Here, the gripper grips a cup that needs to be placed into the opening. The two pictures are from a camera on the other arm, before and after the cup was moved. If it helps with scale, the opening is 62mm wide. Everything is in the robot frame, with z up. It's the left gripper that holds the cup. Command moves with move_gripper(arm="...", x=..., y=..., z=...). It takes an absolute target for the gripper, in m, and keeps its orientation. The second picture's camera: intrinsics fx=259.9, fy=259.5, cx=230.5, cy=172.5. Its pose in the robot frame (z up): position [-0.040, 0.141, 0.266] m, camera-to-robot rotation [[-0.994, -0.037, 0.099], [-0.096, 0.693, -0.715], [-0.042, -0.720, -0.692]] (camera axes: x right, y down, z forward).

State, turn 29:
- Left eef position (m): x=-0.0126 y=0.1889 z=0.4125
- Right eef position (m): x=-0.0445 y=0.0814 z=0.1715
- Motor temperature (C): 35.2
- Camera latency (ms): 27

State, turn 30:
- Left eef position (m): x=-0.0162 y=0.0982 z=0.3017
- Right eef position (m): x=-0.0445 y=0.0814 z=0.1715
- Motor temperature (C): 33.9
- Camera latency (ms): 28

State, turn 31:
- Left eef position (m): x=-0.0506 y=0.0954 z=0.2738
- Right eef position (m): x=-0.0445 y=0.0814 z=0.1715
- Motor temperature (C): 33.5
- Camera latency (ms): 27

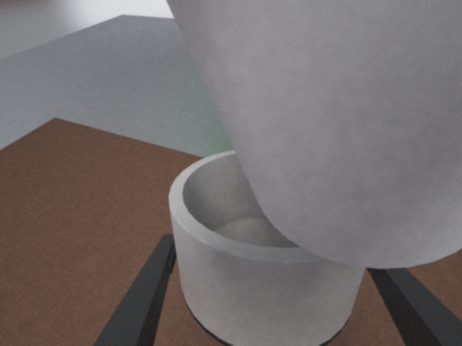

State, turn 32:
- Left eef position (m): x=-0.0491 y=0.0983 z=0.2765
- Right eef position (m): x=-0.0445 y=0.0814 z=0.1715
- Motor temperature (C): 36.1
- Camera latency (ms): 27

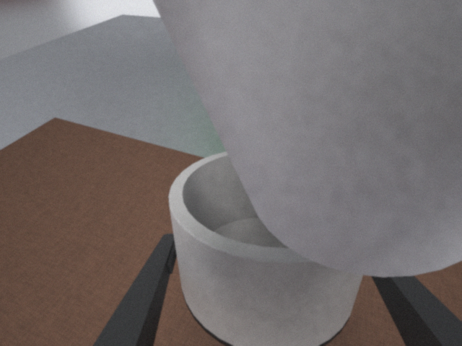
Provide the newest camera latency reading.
27 ms
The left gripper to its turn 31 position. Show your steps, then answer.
Now at x=-0.0491 y=0.0983 z=0.2765
Move by x=-0.0015 y=-0.0029 z=-0.0027
x: -0.0491 - 0.0015 = -0.0506
y: 0.0983 - 0.0029 = 0.0954
z: 0.2765 - 0.0027 = 0.2738
Answer: move_gripper(arm="left", x=-0.0506, y=0.0954, z=0.2738)
